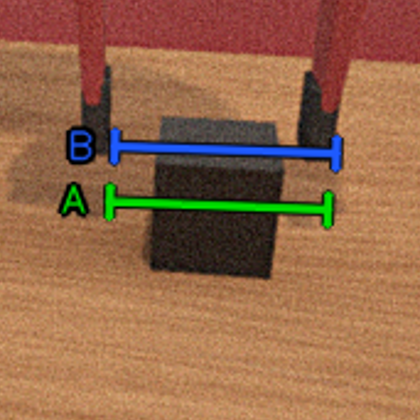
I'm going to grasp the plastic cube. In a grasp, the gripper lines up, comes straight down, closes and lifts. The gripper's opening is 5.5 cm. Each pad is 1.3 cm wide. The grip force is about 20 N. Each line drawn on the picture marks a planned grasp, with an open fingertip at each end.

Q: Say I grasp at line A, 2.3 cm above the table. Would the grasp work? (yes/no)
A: yes
